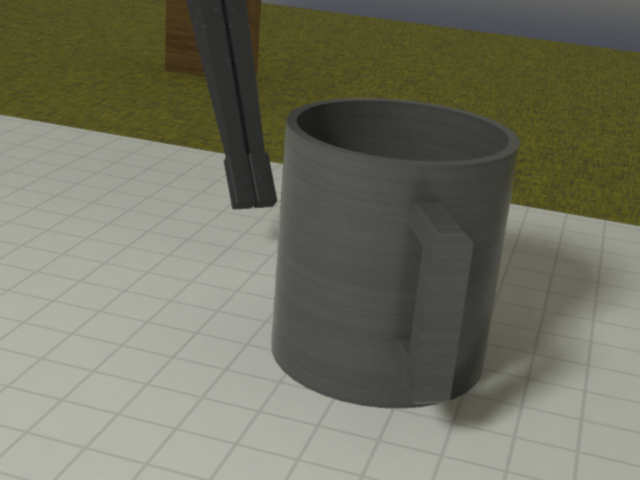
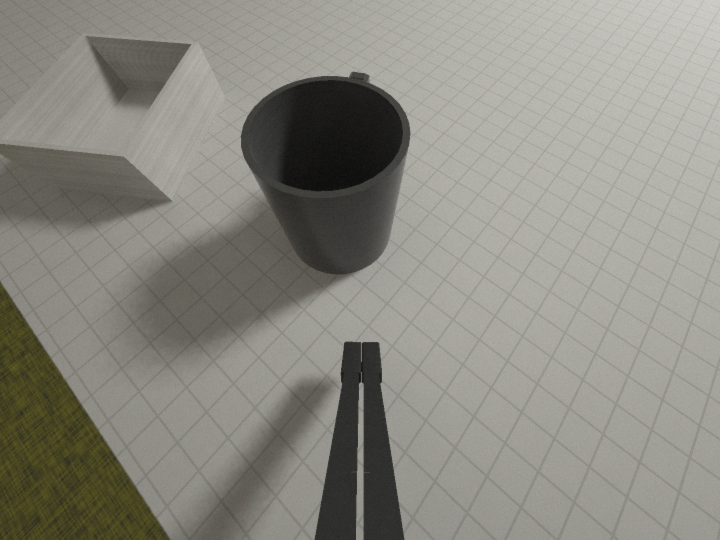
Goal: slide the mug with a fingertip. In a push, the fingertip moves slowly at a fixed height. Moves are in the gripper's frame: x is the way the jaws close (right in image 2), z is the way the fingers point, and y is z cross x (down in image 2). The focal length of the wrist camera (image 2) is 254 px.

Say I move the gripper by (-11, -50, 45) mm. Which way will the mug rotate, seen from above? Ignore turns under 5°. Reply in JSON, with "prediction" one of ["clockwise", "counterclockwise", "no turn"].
{"prediction": "no turn"}

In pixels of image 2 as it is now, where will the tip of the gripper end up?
(346, 240)
